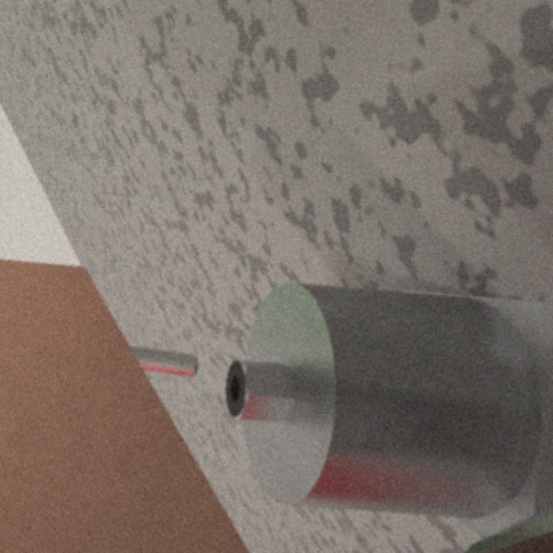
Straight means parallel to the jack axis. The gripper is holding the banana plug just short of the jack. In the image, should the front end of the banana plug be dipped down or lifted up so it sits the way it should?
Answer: up

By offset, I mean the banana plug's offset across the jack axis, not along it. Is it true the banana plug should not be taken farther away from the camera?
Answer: No

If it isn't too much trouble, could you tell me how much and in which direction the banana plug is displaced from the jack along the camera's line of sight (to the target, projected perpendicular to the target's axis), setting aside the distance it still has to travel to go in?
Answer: 2 mm toward the camera

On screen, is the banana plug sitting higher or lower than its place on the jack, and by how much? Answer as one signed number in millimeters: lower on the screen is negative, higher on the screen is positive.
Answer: +3 mm
